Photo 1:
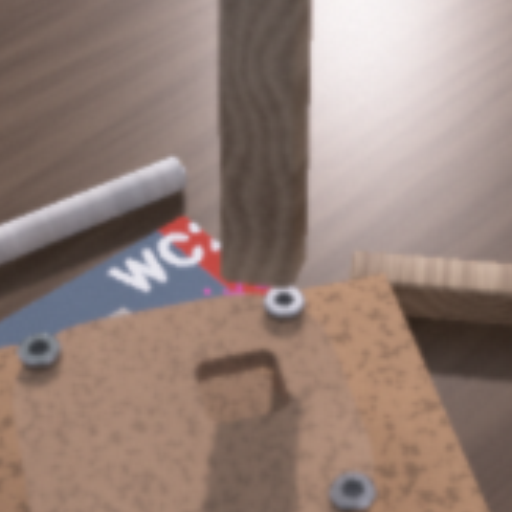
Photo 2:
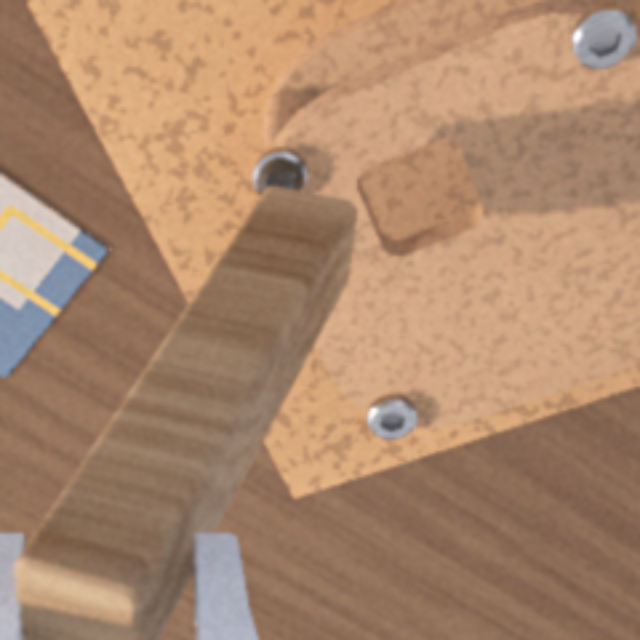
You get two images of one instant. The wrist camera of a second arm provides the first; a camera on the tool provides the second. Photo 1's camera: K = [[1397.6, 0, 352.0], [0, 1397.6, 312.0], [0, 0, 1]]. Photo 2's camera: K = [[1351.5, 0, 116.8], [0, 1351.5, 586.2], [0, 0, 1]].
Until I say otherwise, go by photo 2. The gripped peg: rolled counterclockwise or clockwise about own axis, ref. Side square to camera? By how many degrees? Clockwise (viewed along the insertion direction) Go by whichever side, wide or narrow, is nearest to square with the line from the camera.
counterclockwise, 22 degrees

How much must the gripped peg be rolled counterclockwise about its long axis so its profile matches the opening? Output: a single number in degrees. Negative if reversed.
28

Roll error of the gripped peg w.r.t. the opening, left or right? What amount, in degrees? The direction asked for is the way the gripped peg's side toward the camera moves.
right, 28 degrees

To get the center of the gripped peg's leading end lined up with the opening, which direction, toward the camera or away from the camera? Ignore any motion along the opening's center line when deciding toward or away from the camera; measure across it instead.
away

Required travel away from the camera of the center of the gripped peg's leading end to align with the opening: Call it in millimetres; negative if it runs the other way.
2.8

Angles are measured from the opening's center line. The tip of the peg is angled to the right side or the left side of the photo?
It is angled to the right side.

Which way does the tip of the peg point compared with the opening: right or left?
Right
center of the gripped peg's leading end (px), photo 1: (264, 270)
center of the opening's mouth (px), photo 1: (241, 385)
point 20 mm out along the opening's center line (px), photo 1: (236, 295)
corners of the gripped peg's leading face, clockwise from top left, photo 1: (240, 251), (303, 259), (288, 290), (222, 281)
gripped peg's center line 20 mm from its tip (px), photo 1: (264, 153)
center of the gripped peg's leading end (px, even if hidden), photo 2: (307, 235)
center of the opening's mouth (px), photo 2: (420, 199)
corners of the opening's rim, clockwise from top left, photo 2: (351, 175), (454, 132), (488, 223), (388, 261)
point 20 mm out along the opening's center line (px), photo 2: (429, 279)
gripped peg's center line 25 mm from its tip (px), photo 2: (241, 346)
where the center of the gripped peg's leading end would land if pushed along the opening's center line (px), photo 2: (308, 190)
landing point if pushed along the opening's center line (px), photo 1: (266, 321)
